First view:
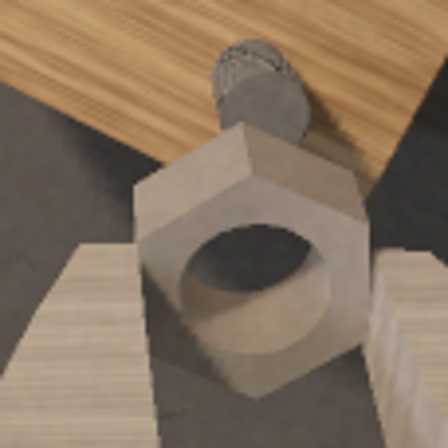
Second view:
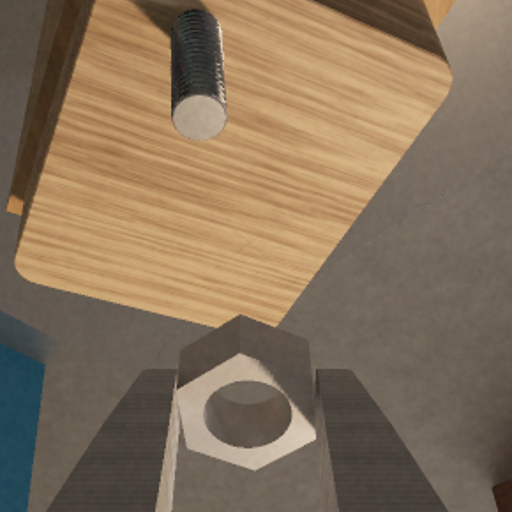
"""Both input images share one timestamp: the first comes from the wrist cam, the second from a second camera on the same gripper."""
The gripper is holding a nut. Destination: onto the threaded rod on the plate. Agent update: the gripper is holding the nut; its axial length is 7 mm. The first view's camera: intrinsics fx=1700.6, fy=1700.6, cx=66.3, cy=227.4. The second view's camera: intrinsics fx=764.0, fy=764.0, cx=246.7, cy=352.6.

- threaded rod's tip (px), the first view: x=265, y=115
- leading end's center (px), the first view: x=243, y=231
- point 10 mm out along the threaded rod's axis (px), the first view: x=272, y=135
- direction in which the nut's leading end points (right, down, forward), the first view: [0.00, -0.49, 0.87]
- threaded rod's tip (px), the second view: x=199, y=118
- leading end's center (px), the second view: x=247, y=372
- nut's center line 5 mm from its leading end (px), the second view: x=247, y=403
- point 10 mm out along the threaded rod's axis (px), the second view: x=201, y=164
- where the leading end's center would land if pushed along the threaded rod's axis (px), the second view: x=227, y=117
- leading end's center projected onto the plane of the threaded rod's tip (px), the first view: x=219, y=113
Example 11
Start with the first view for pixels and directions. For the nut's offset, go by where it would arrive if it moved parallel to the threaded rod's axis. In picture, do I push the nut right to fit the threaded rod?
Yes
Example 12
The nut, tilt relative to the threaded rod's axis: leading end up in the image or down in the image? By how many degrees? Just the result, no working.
up, 16 degrees
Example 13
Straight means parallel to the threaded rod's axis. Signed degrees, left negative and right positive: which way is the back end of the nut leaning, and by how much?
+3°
